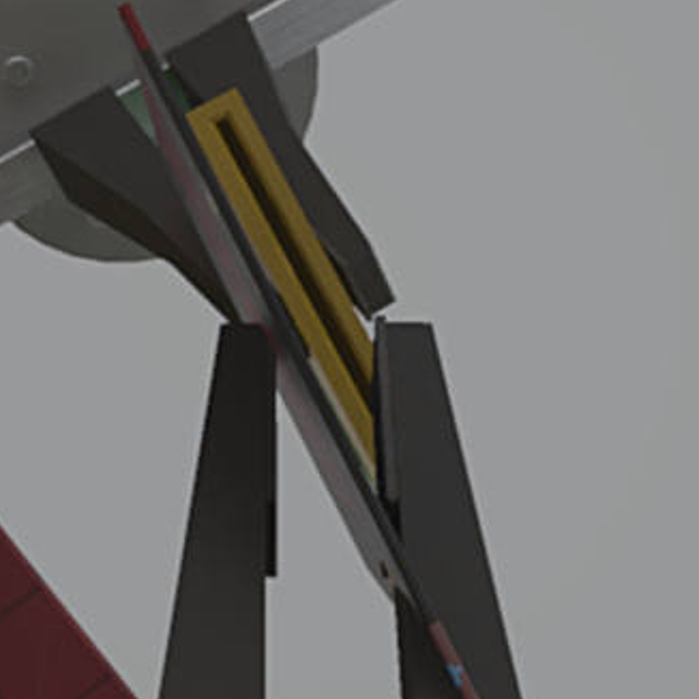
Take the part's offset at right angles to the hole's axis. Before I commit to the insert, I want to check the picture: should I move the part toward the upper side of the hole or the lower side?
Move it toward the upper side in the picture.
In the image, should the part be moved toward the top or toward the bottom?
Top
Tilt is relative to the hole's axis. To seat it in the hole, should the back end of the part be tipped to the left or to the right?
left
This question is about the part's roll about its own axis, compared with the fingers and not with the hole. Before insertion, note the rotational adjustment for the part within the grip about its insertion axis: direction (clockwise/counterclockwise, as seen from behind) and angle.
Clockwise, 26°
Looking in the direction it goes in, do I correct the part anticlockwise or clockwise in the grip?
clockwise
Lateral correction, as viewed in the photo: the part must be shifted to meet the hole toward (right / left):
Right
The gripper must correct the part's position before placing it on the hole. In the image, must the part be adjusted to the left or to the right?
To the right
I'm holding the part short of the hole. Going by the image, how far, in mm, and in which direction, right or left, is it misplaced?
7.0 mm, left
